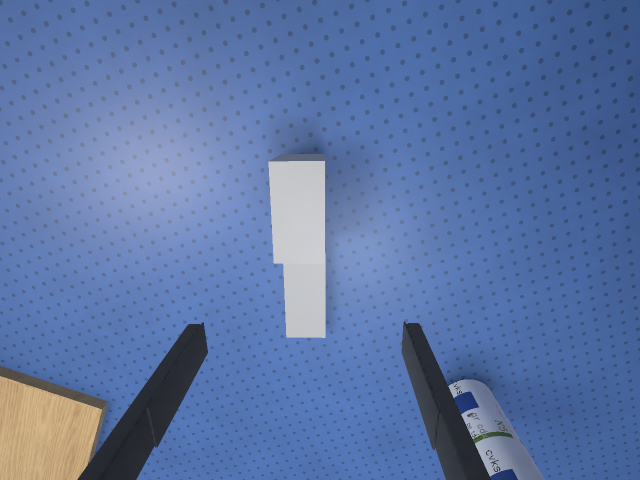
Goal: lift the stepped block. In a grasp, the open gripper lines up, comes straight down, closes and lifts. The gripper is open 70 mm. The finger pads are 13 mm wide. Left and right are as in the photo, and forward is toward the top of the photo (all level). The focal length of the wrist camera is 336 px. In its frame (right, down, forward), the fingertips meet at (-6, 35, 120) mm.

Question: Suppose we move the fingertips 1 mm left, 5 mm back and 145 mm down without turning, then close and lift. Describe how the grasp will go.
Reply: It's held firmly, and lifts cleanly.

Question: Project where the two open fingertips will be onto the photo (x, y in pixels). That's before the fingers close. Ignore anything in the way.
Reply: (270, 231) and (361, 230)

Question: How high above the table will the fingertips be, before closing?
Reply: 39 mm

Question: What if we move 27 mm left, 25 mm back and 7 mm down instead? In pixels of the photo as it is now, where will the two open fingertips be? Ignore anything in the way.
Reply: (151, 379) and (324, 380)

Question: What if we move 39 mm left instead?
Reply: (99, 335) and (292, 335)
